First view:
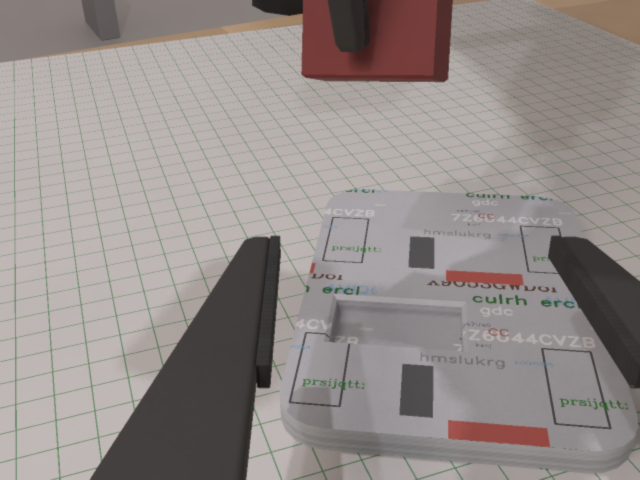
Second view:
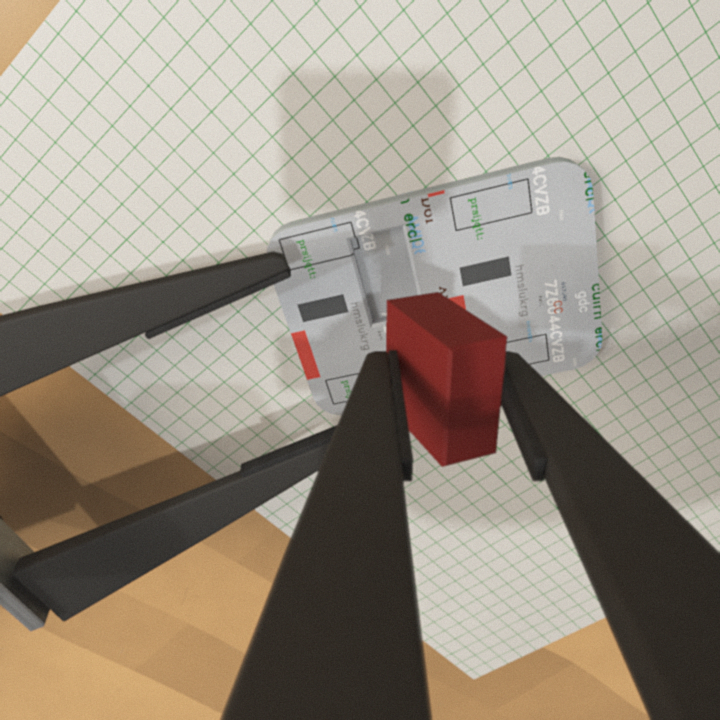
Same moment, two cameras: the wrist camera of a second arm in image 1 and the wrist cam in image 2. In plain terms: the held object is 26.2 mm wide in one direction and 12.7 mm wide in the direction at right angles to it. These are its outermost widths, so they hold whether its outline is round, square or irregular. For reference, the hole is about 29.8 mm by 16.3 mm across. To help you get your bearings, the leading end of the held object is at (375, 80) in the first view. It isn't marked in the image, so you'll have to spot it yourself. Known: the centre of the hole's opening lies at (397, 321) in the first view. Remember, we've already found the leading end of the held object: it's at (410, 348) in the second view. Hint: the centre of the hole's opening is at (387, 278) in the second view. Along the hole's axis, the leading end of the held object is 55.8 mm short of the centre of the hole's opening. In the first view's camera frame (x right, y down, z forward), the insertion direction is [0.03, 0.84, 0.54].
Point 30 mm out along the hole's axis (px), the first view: (401, 207)
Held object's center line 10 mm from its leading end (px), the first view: (377, 27)
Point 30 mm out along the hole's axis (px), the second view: (391, 324)
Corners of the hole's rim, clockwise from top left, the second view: (349, 240), (402, 227), (422, 314), (372, 325)
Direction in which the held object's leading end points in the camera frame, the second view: [-0.37, -0.40, 0.84]
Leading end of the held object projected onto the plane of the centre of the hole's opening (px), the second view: (398, 256)
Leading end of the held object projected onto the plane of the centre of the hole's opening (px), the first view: (371, 306)
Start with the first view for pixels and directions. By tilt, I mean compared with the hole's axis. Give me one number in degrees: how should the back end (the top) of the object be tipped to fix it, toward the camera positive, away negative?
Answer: +23°
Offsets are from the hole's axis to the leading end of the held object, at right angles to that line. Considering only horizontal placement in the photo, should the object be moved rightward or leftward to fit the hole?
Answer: It should be moved rightward.
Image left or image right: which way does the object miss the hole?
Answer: Image left
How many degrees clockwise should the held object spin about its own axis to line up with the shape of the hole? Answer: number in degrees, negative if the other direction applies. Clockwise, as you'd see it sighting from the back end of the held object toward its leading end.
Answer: -14
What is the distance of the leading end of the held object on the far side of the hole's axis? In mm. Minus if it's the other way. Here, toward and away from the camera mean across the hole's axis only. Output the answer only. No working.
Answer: +5
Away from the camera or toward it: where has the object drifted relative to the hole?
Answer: Away from it
